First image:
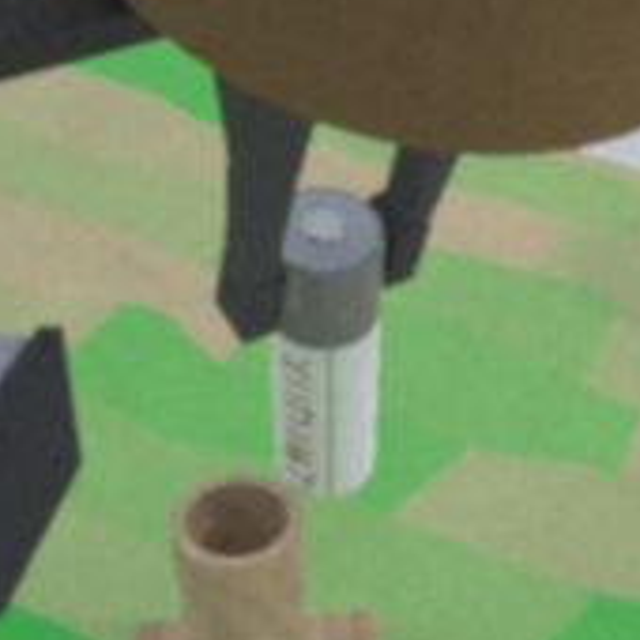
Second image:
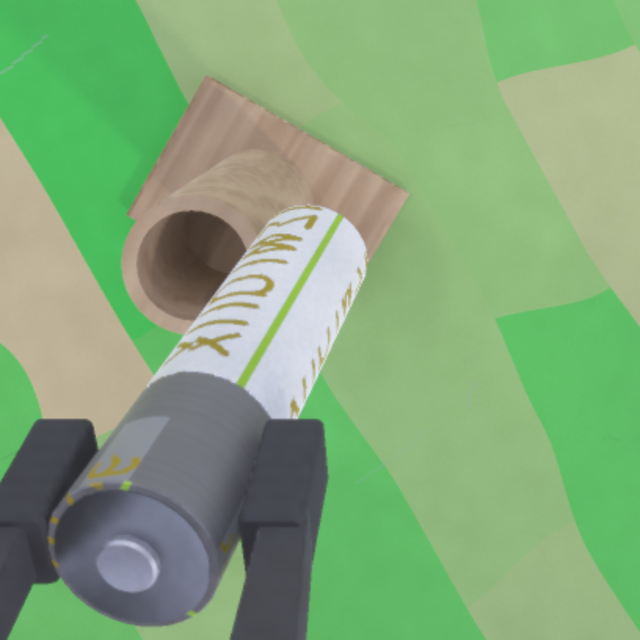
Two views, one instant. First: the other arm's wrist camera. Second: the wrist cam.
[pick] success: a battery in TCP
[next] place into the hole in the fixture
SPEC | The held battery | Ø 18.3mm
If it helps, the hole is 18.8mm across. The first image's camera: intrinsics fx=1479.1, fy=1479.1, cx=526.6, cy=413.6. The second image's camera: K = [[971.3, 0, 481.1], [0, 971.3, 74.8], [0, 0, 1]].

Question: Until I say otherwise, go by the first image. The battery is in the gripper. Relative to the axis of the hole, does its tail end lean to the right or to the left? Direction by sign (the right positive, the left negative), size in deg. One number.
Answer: 0
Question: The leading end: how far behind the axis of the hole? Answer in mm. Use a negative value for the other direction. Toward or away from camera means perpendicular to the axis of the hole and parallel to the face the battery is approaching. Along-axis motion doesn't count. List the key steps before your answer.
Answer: The first image: leading end at [325, 457], hole at [236, 518]
The second image: leading end at [313, 254], hole at [192, 265]
Let g be the gap along the axis, d the offset away from the first image's camera, and s the offset to the right in the first image
s ≈ 16.7 mm
In the first image it looks 10.0 mm out along the axis: 0.7 g + 0.71 d - 0.03 s = 10.0
In the second image it looks -14.4 mm out along the axis: 0.39 g - 0.88 d - 0.27 s = -14.4
Solving: g = 2.5 mm, d = 12.3 mm
Final answer: 12.3
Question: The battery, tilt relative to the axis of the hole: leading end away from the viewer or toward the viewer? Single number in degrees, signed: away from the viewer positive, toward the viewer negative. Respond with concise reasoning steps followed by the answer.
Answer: If it were straight, the battery would be seen about 47° from end-on
It's seen about 32° from end-on
Its tail end leans 47 - 32 = 15° toward the viewer, so its leading end points away from the viewer
Final answer: 15
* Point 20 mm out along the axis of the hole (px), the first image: [230, 438]
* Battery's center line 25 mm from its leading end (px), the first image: [324, 381]
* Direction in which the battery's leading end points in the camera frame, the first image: [-0.11, 0.56, 0.82]
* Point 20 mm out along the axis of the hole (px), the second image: [152, 304]
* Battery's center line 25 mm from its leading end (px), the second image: [263, 339]
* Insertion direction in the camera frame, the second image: [0.00, -0.09, 1.00]
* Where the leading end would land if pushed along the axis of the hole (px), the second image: [316, 250]
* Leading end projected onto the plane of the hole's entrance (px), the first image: [325, 467]
